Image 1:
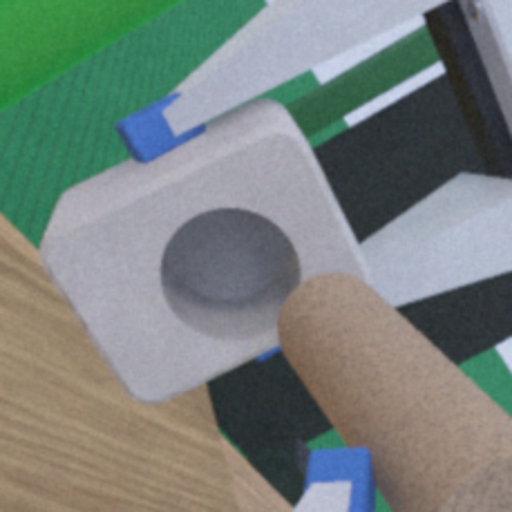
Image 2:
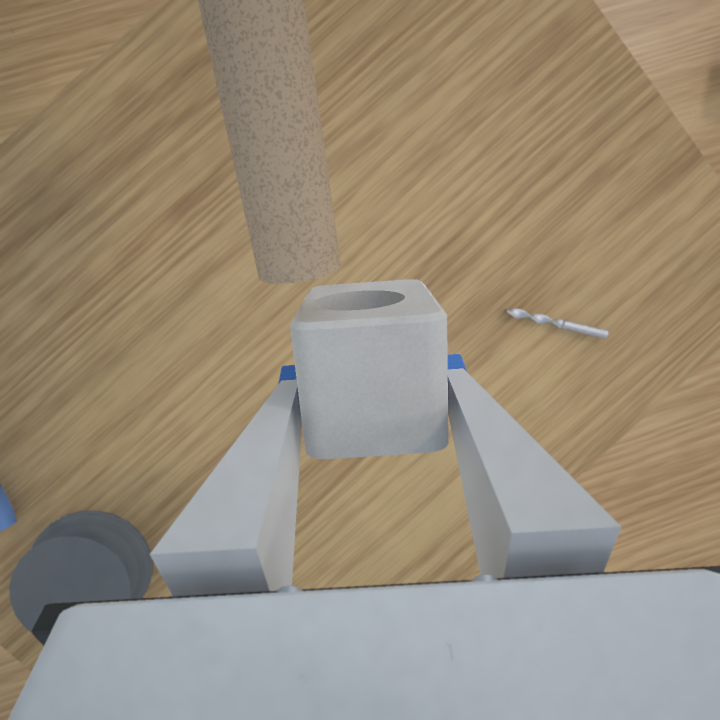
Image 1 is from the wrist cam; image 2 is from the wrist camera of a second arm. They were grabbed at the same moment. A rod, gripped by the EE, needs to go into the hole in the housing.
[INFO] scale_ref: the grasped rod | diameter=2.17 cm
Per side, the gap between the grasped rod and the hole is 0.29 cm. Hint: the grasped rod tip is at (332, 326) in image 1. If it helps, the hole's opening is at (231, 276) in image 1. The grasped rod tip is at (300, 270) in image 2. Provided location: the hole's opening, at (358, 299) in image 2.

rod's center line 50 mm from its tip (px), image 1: (416, 423)
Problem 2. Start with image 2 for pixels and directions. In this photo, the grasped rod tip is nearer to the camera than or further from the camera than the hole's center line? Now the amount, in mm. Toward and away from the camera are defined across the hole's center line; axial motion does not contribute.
nearer, 12 mm
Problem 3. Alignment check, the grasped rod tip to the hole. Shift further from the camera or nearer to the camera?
further
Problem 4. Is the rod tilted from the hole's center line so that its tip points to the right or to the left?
right
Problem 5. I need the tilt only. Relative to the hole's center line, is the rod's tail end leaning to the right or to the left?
left
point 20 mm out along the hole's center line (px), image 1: (237, 306)
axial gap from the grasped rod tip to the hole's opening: 11 mm
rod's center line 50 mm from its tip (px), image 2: (259, 45)
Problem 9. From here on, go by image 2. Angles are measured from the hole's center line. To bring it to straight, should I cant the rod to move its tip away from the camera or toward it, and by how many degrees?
Tip toward the camera, 7°
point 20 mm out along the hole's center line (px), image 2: (353, 229)
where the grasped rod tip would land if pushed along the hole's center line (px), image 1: (324, 308)
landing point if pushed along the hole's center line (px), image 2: (304, 313)
